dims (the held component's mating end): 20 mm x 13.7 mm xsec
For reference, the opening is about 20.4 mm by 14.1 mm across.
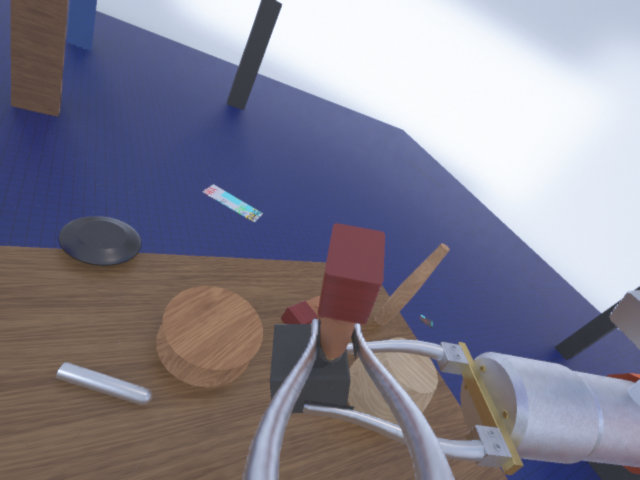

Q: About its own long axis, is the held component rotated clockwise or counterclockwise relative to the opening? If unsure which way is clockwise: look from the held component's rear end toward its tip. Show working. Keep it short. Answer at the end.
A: Across its tip, its midline runs from (319, 344) to (342, 348)
Matched to the opening, that would run from (319, 346) to (342, 346)
So it's rolled about 10° clockwise
Answer: Clockwise

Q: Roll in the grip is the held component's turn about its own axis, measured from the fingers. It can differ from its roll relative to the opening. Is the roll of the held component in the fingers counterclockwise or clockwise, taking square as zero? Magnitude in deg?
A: Clockwise, 8°

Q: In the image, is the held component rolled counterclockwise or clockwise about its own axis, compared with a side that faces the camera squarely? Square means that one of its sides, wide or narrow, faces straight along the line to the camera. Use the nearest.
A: Counterclockwise

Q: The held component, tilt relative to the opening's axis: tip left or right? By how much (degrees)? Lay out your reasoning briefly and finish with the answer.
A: Tip at (331, 346)
50 mm back along its center line: (344, 297)
If it were straight, that would be at (336, 278)
The difference has a component of 8.6 px right
At about 2.11 px/mm, that's 8.6 / 2.11 = 4.1 mm
Its rear end leans asin(4.1 / 50) = 5° that way, so its tip points left
Answer: Left, 5°

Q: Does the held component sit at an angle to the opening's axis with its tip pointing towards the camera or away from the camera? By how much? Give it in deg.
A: Away, 13°

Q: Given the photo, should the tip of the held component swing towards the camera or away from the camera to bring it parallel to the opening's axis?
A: Towards

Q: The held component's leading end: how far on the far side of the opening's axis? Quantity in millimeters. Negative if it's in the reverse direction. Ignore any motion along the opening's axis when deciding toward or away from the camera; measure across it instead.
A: +0.5
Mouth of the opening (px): (317, 353)
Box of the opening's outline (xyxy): [305, 339, 330, 368]
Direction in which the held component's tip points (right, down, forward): [-0.10, 0.68, 0.73]
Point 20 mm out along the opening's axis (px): (318, 329)
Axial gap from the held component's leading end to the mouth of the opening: 6.1 mm
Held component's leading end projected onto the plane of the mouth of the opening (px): (330, 353)
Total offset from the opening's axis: 7.5 mm
